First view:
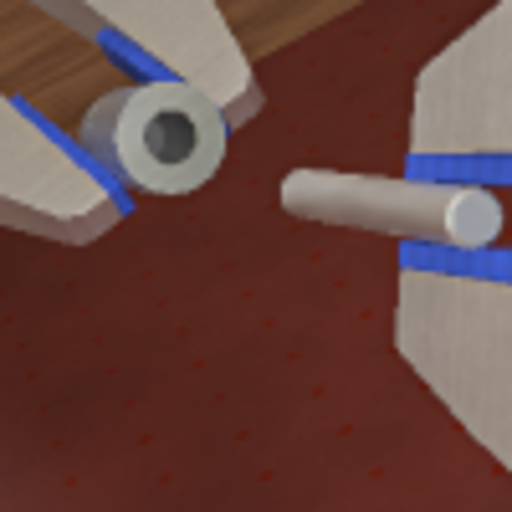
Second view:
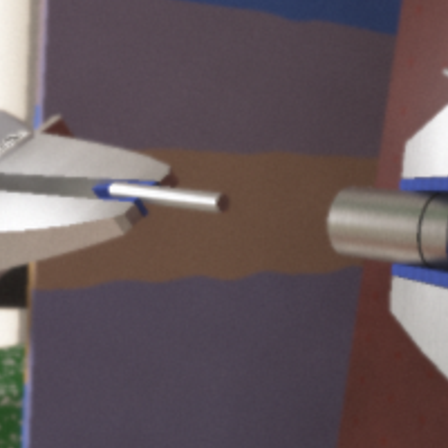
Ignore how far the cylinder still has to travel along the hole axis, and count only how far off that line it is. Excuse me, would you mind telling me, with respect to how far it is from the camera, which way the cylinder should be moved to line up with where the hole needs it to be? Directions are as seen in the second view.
Nearer the camera

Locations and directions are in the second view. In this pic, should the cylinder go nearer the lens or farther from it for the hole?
Nearer

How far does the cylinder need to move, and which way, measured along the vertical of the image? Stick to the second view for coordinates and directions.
0.9 mm toward the bottom
